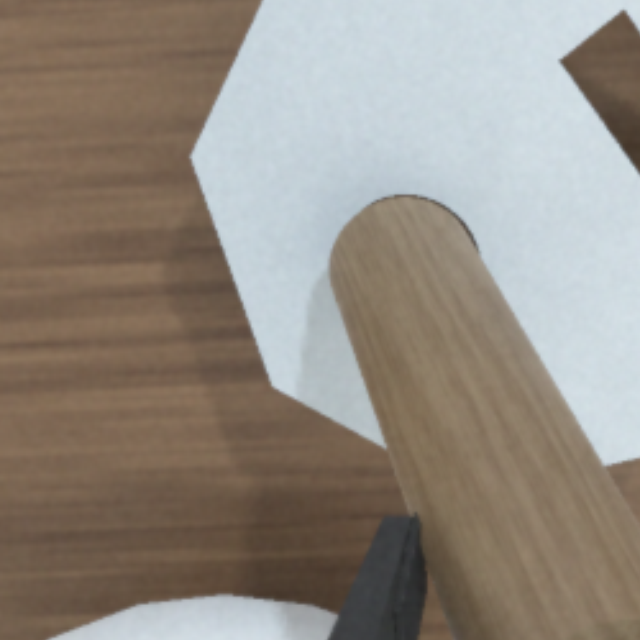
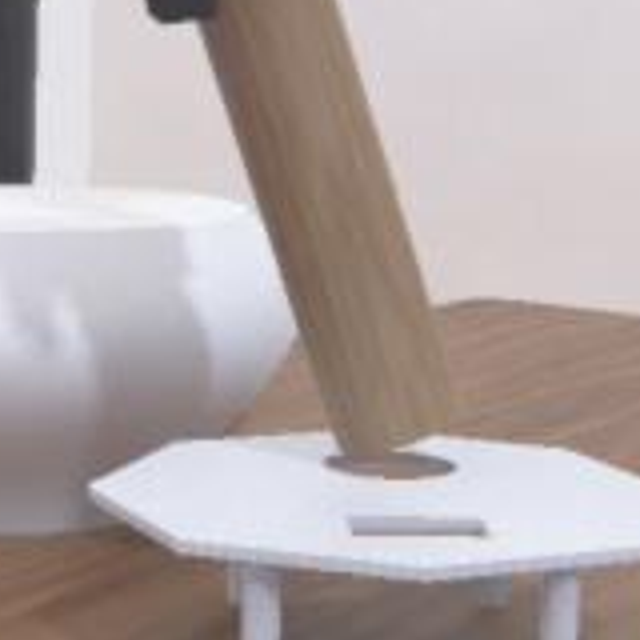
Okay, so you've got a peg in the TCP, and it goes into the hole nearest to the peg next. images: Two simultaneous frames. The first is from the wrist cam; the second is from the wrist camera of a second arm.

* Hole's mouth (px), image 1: [409, 268]
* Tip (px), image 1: [402, 268]
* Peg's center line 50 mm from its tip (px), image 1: [486, 450]
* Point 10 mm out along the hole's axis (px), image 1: [399, 283]
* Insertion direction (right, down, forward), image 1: [0.00, -0.39, 0.92]
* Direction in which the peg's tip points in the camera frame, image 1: [-0.29, -0.55, 0.78]
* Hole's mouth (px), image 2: [390, 464]
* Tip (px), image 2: [399, 425]
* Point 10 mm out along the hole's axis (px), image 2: [392, 400]
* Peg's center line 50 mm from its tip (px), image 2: [300, 117]
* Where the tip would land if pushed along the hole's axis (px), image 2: [397, 465]
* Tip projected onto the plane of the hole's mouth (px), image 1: [408, 259]
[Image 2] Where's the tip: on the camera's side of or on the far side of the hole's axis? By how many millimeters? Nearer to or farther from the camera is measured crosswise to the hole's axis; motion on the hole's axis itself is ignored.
Camera's side, 0.6 mm
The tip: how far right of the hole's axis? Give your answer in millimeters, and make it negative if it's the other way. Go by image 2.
+1.1
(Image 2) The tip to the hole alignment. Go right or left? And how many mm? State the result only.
Left, 1.1 mm
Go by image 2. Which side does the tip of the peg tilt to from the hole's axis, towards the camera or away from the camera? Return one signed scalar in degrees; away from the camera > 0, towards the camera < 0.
+9
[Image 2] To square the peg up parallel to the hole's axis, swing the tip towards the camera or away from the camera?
Towards
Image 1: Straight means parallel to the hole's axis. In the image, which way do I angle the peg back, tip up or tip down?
Tip down
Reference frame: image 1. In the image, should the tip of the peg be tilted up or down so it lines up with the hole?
down
